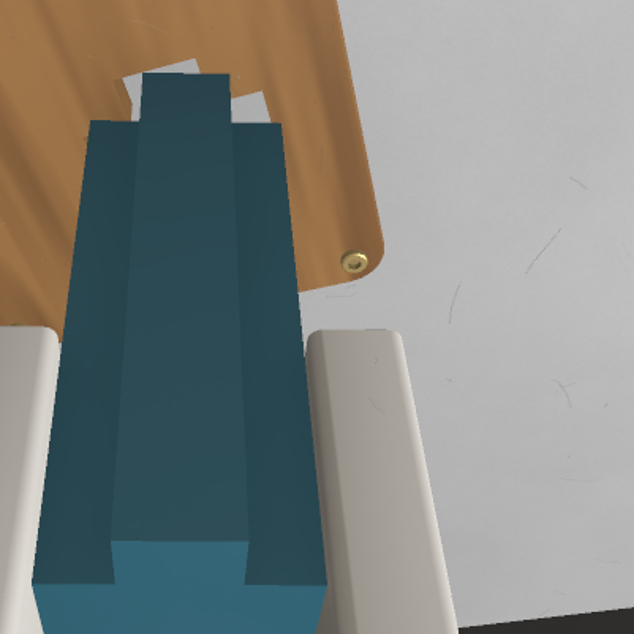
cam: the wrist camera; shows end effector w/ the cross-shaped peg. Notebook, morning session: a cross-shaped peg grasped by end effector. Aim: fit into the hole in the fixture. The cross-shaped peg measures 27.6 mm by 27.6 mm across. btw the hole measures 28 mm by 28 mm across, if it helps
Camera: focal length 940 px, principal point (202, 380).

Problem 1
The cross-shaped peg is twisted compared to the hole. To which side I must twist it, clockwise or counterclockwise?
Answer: Counterclockwise
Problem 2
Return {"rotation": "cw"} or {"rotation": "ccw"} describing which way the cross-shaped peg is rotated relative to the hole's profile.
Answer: {"rotation": "cw"}
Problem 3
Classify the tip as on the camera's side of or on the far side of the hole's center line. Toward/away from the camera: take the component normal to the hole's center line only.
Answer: Camera's side
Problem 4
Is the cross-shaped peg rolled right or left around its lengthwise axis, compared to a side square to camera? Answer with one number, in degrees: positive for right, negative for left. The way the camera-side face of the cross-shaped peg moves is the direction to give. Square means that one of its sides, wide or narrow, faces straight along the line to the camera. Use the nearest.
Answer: -0.3
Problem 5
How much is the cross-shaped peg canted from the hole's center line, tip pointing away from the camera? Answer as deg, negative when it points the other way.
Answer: 0.0
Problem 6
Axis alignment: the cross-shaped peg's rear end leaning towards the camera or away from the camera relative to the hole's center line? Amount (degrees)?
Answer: 0.0 deg
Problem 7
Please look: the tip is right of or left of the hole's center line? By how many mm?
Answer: Right, 0.4 mm
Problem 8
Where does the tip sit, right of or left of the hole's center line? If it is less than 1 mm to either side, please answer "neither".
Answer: neither
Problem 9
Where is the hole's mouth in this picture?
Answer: (182, 148)
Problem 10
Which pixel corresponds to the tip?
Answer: (185, 156)
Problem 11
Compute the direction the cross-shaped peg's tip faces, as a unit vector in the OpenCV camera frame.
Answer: [0.00, -0.76, 0.65]
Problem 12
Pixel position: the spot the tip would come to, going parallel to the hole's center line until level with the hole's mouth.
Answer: (185, 140)
